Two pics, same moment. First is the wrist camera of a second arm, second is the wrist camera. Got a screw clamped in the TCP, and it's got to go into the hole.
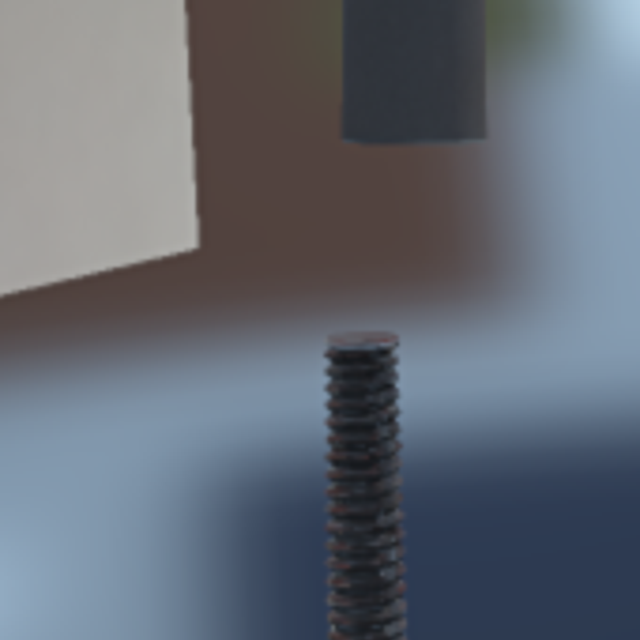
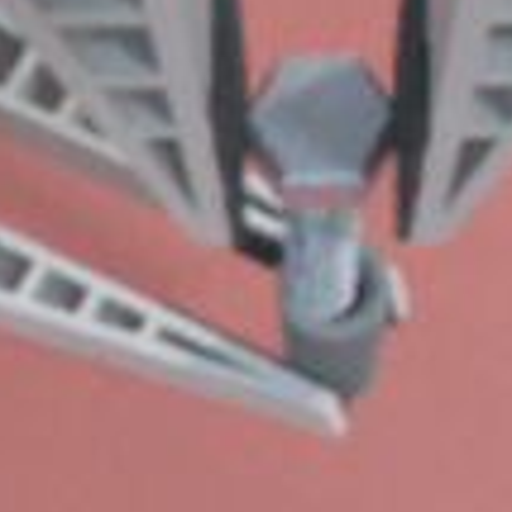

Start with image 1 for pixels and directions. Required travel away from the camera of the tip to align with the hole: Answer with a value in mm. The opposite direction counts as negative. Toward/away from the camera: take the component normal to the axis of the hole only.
-1.2
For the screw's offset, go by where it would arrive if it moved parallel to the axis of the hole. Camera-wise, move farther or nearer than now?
Nearer
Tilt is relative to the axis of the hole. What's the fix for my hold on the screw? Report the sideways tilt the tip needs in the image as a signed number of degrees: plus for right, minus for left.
2°
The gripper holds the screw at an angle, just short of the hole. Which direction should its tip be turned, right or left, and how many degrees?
Right, 2 degrees
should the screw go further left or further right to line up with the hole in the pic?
further right
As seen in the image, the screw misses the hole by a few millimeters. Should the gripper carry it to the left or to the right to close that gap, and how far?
To the right, 5.4 mm
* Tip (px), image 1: (361, 336)
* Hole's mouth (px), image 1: (414, 142)
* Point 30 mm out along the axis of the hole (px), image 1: (414, 448)
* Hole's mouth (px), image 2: (333, 284)
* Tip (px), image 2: (321, 288)
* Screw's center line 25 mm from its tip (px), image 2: (321, 224)
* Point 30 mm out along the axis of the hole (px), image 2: (335, 222)
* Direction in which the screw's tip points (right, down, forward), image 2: [0.00, 0.34, 0.94]
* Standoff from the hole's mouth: 19.5 mm
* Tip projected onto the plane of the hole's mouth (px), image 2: (321, 323)
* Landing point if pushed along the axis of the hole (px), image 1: (362, 142)
